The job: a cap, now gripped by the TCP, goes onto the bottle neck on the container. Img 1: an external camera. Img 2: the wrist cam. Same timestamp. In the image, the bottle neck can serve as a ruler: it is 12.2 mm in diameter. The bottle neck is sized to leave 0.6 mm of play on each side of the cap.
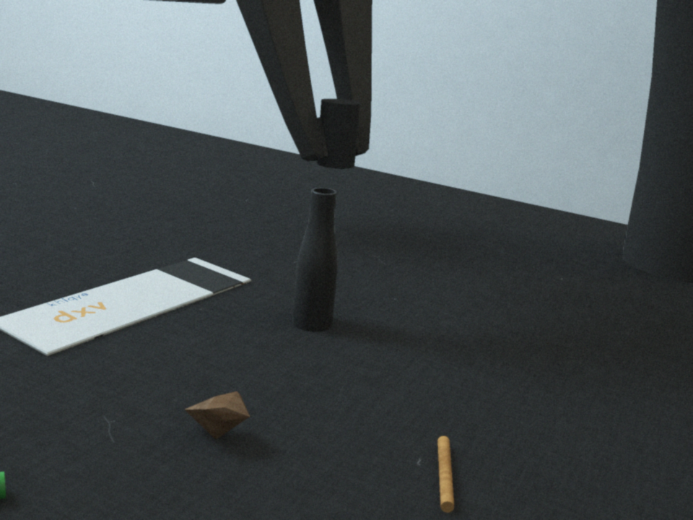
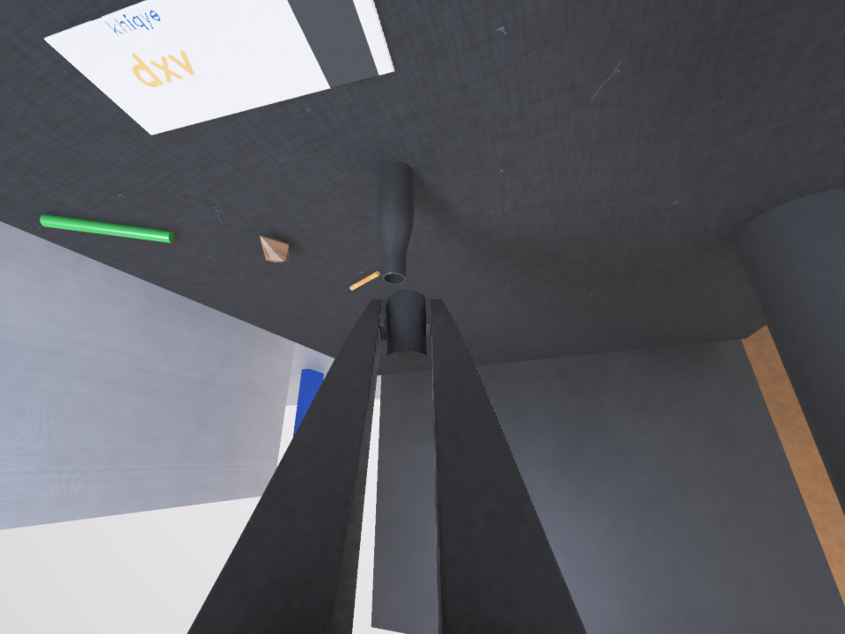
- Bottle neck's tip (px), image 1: [324, 190]
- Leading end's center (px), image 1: [335, 164]
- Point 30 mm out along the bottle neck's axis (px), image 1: [329, 128]
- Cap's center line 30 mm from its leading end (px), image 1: [340, 101]
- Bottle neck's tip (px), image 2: [393, 278]
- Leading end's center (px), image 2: [406, 298]
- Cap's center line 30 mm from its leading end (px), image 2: [406, 357]
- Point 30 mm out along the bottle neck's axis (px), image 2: [392, 334]
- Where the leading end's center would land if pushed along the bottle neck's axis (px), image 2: [407, 277]
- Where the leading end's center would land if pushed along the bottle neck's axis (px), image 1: [333, 188]
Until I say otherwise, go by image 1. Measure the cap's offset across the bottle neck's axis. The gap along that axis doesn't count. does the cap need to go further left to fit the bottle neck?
yes
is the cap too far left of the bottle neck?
no
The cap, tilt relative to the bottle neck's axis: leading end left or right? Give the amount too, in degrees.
Right, 0.6°
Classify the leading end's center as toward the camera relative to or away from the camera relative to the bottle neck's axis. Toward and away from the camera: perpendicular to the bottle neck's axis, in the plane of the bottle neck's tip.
Away
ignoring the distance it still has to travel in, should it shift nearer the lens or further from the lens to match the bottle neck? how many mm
nearer the lens, 5.5 mm
